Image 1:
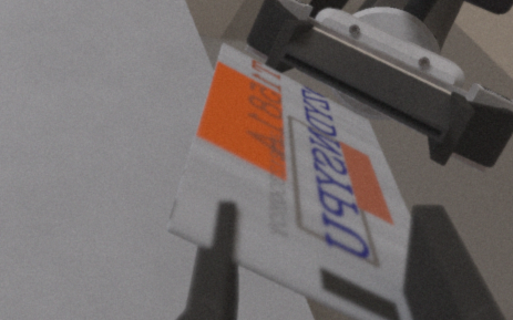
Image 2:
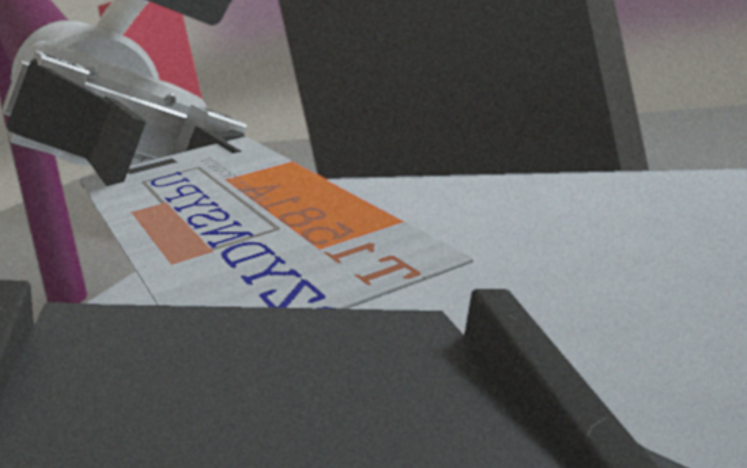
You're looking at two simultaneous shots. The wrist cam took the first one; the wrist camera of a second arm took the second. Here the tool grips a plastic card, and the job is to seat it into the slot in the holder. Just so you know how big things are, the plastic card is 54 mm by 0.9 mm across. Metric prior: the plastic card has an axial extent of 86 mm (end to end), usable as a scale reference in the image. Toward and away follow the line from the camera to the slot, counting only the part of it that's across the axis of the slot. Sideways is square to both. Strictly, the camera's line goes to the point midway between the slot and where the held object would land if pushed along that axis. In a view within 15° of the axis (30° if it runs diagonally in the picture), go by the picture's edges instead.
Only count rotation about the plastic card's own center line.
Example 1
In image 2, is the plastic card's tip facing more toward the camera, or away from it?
toward
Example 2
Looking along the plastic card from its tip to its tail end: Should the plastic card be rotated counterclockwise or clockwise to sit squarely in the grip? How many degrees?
clockwise, 29.5°
